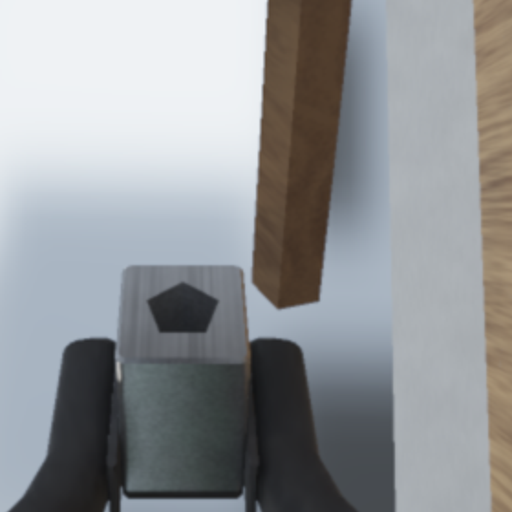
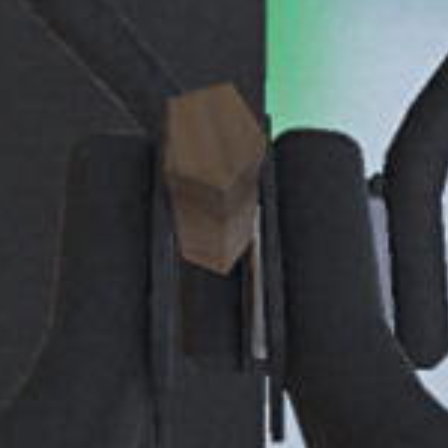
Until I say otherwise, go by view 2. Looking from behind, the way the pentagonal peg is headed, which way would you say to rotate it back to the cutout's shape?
Clockwise.

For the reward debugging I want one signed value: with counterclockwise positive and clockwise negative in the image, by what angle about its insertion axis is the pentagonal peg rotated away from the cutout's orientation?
14.5°

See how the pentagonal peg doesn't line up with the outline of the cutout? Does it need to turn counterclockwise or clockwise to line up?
clockwise

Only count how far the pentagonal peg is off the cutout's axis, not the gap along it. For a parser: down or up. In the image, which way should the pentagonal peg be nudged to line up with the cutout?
down

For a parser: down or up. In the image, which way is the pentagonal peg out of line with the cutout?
up

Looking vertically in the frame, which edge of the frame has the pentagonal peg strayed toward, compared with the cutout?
The top edge

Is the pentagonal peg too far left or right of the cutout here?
left

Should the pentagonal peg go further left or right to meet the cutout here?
right

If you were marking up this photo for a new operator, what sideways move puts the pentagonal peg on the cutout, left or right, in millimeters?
Right, 11.2 mm
